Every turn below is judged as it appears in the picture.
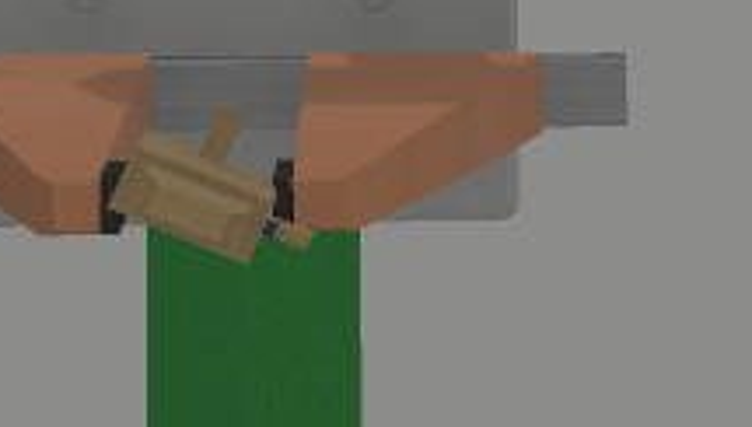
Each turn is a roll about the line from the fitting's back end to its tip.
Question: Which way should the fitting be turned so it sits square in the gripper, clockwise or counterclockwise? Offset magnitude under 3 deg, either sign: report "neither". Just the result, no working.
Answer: Counterclockwise
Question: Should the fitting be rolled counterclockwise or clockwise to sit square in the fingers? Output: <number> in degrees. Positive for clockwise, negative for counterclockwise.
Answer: -24
